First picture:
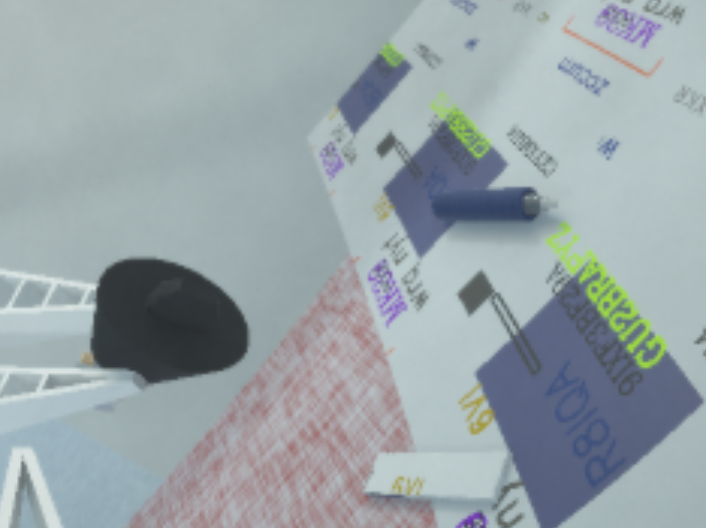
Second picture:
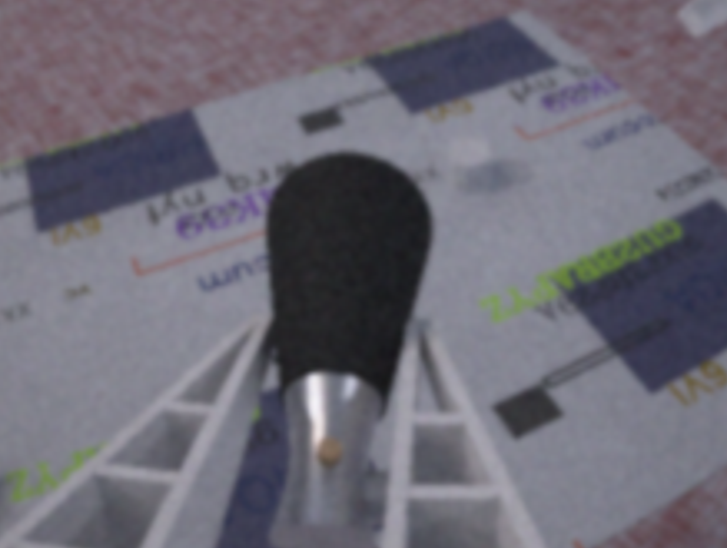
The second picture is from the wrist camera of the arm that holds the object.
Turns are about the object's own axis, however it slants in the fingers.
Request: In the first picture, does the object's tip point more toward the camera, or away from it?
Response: toward
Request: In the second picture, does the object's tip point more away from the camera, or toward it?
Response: away
